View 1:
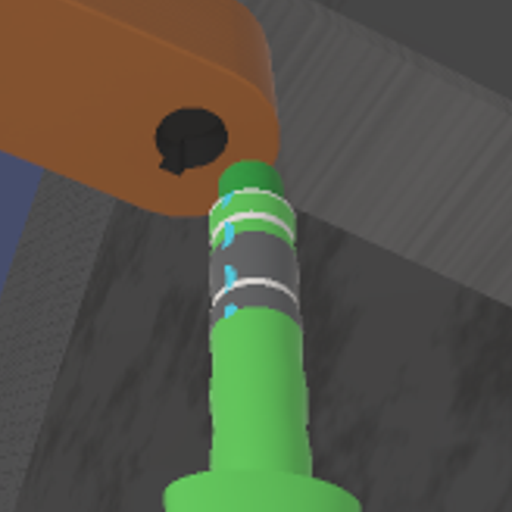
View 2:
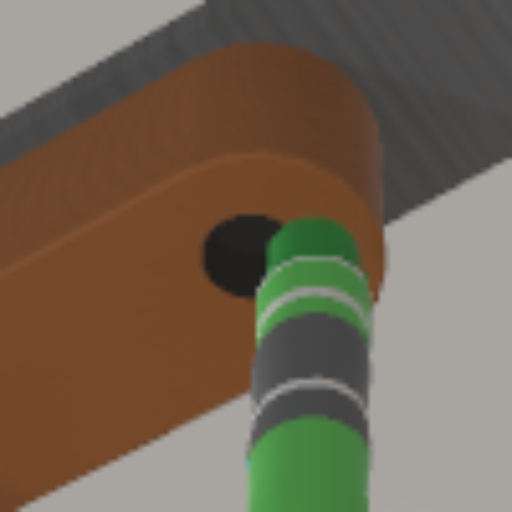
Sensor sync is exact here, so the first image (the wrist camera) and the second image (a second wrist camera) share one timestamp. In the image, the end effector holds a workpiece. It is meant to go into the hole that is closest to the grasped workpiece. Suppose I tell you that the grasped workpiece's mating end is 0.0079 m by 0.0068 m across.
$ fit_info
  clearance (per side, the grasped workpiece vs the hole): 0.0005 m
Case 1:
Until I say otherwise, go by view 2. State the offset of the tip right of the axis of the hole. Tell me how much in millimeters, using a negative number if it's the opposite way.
4.7

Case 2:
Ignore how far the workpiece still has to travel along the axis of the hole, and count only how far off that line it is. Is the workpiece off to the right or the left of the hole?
It's off to the right.

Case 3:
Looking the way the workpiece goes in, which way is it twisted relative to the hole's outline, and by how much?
Counterclockwise, 21°

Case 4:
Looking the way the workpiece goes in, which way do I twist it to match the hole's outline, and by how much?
Clockwise, 21°

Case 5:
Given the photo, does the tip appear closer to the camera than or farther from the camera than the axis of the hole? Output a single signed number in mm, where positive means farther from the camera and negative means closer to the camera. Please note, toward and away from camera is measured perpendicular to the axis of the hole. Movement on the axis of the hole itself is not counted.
-4.3

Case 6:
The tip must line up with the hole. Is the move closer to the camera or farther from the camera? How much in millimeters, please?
4.3 mm farther

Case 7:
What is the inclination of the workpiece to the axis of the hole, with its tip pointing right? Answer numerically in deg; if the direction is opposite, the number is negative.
1

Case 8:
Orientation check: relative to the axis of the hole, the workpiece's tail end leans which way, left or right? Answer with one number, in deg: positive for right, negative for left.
-1
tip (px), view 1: (250, 185)
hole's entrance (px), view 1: (191, 137)
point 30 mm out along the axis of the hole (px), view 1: (200, 312)
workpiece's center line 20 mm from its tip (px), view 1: (255, 304)
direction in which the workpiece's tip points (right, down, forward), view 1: [0.00, -0.75, 0.66]
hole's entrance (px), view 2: (251, 256)
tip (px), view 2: (314, 253)
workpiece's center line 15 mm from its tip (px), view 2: (311, 373)
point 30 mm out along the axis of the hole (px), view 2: (243, 493)
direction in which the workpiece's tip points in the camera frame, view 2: [0.02, -0.39, 0.92]
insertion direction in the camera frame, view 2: [0.00, -0.37, 0.93]
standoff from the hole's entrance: 6.1 mm
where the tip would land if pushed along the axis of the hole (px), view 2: (313, 210)
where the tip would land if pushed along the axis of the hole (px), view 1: (247, 154)
